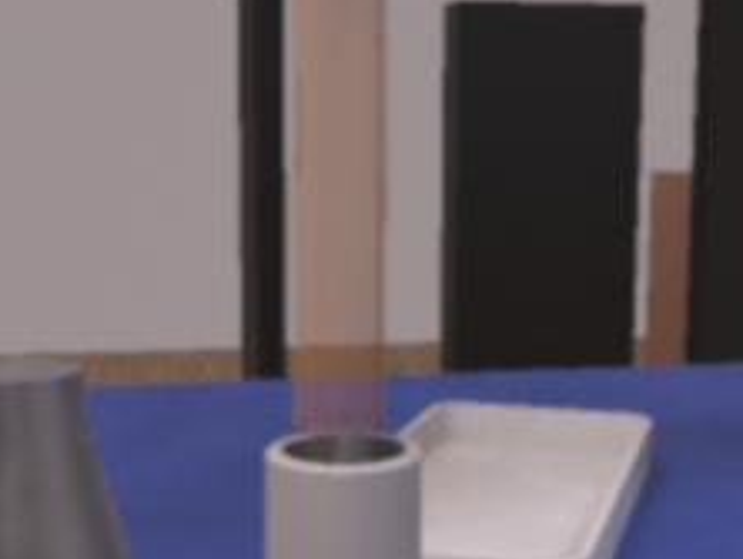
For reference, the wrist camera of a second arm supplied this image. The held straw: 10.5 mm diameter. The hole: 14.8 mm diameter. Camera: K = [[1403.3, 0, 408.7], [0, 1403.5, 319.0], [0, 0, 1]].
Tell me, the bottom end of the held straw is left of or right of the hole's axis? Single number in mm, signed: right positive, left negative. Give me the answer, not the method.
-0.5
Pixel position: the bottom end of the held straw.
(340,424)
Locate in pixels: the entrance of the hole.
(344,448)
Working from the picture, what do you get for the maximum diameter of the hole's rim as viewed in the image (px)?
126 px
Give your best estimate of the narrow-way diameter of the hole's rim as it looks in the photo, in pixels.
31 px
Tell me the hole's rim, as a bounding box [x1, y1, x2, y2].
[281, 433, 406, 465]
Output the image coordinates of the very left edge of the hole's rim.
(281,449)
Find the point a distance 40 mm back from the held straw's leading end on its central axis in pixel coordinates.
(339,77)
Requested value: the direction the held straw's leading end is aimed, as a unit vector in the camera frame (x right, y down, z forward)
[-0.01, 0.99, 0.15]
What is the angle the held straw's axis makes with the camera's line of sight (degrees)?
77 degrees
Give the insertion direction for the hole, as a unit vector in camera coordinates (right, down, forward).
[-0.01, 0.99, 0.16]
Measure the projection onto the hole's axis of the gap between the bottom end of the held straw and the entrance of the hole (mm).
2.8 mm
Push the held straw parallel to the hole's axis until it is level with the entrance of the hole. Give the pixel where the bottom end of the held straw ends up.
(340,448)
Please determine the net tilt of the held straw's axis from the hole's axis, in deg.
0 degrees
